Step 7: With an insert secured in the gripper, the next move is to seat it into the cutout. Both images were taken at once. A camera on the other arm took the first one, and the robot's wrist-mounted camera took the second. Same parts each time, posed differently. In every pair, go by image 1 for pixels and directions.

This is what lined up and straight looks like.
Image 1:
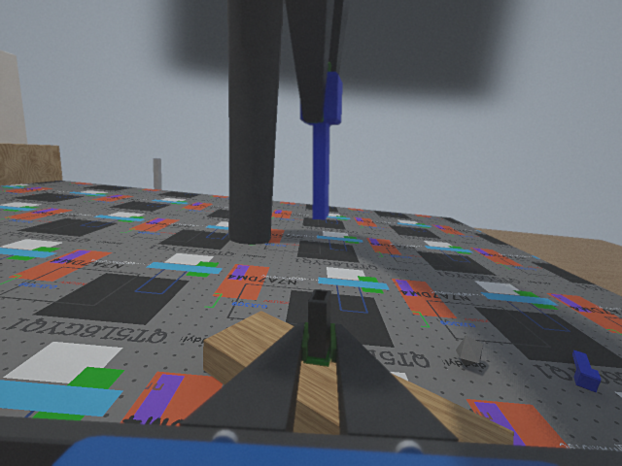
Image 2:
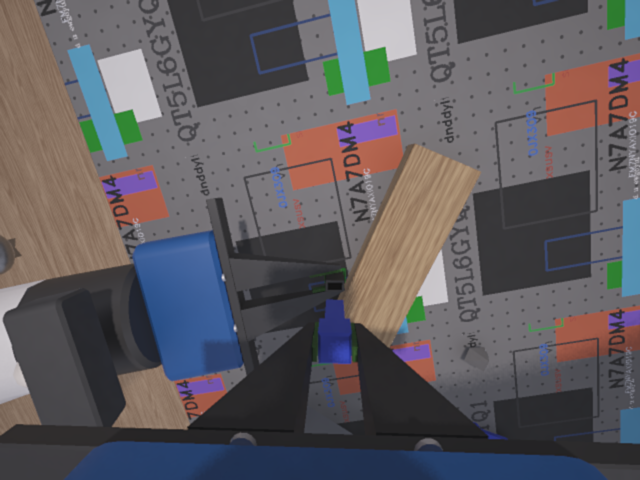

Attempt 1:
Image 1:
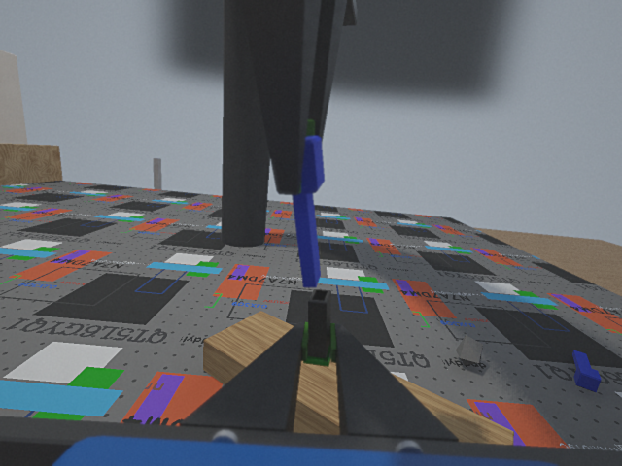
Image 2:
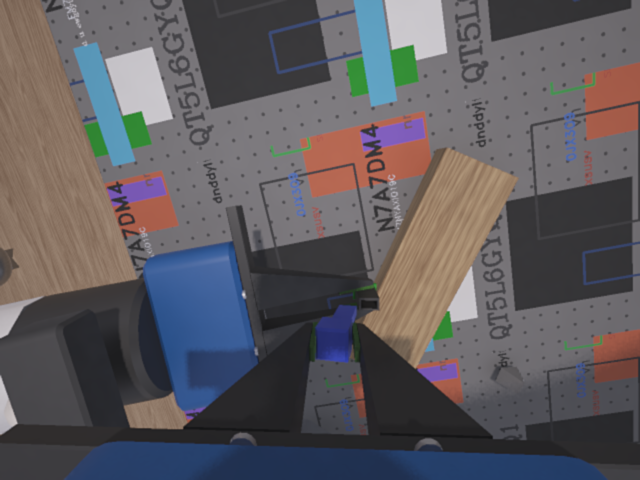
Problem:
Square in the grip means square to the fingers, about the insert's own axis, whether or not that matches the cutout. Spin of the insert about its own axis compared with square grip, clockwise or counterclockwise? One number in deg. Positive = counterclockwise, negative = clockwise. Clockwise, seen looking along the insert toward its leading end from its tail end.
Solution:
0
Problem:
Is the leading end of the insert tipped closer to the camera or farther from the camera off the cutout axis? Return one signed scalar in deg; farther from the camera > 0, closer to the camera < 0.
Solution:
9
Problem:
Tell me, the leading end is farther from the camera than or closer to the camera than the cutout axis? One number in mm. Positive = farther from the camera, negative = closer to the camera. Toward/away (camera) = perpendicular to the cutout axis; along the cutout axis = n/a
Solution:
-11.8
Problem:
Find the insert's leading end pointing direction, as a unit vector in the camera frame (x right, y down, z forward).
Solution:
[0.10, 0.92, 0.38]
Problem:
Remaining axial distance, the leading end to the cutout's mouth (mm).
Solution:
10.9 mm

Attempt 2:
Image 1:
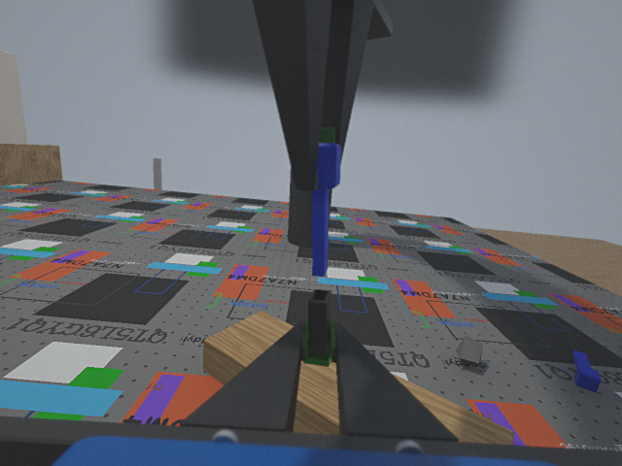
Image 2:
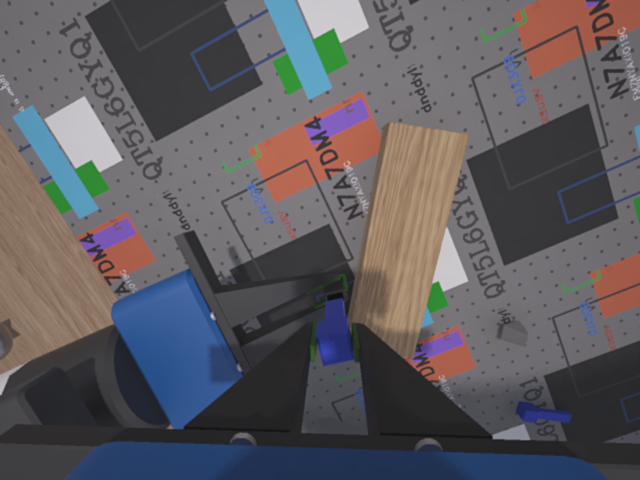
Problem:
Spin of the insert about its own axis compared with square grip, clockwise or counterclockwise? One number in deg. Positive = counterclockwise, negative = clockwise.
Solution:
14
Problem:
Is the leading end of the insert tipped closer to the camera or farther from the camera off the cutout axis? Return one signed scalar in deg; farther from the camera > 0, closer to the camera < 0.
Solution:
0
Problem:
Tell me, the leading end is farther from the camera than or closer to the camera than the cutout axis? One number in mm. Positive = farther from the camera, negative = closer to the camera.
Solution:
0.0
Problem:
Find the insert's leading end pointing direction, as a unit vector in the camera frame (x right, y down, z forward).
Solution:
[0.00, 0.97, 0.23]
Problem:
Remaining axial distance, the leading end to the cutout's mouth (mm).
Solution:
9.7 mm

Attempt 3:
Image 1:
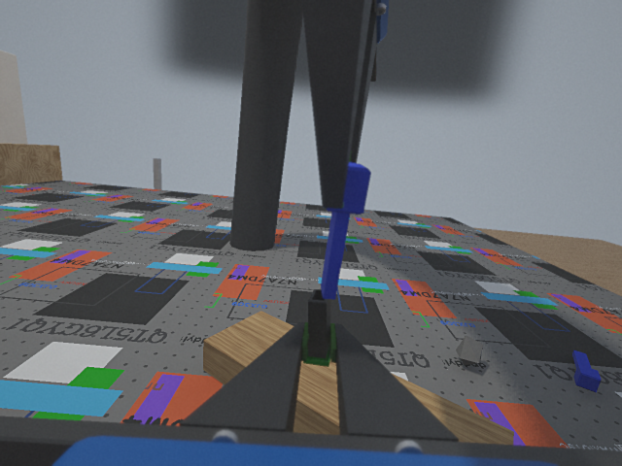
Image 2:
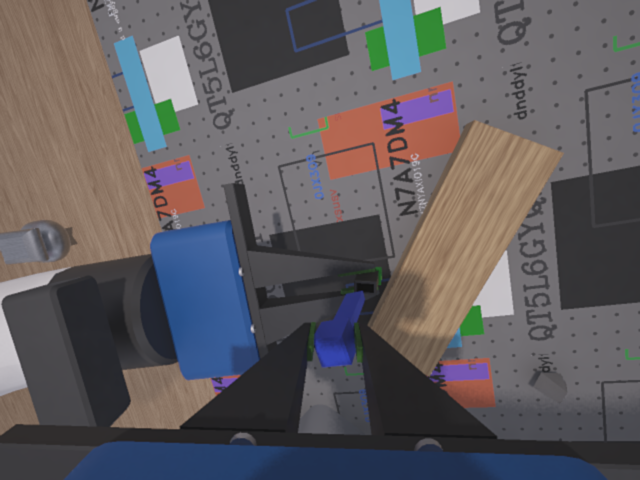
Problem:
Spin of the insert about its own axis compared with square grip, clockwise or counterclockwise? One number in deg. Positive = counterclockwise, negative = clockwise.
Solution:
19
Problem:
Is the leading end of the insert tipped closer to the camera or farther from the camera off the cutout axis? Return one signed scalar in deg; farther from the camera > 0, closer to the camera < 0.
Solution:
6
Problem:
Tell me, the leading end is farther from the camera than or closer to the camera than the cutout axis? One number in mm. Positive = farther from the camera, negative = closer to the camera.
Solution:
-5.1
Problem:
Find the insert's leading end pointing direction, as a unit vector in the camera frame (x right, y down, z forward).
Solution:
[-0.12, 0.93, 0.33]
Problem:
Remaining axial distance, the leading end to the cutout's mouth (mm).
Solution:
3.5 mm
